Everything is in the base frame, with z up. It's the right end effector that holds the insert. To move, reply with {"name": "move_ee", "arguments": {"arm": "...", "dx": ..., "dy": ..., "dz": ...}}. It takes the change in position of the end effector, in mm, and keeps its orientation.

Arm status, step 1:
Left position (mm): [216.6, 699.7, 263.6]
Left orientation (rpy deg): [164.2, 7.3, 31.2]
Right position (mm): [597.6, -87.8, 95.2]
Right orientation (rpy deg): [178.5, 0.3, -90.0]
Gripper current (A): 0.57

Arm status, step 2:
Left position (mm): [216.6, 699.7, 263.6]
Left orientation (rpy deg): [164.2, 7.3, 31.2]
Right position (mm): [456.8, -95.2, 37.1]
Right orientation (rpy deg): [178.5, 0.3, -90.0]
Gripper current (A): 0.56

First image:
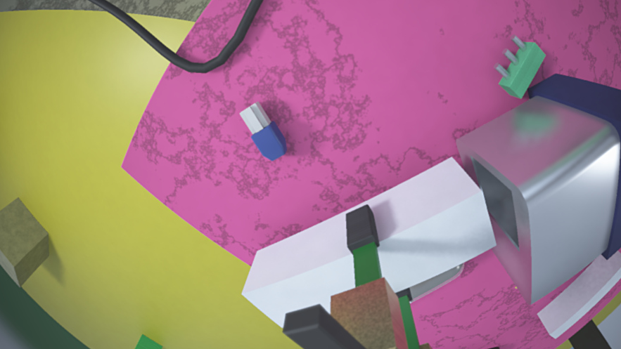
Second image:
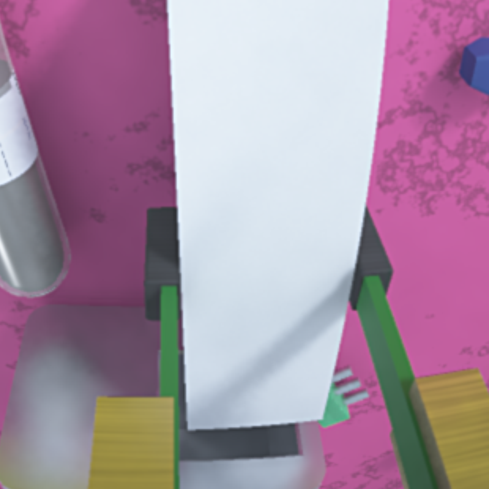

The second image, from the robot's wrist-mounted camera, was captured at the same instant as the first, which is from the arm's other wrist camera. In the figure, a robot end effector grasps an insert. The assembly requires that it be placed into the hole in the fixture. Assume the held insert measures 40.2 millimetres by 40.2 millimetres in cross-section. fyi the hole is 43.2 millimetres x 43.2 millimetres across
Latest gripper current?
0.56 A
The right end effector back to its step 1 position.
{"name": "move_ee", "arguments": {"arm": "right", "dx": 140.8, "dy": 7.4, "dz": 58.1}}
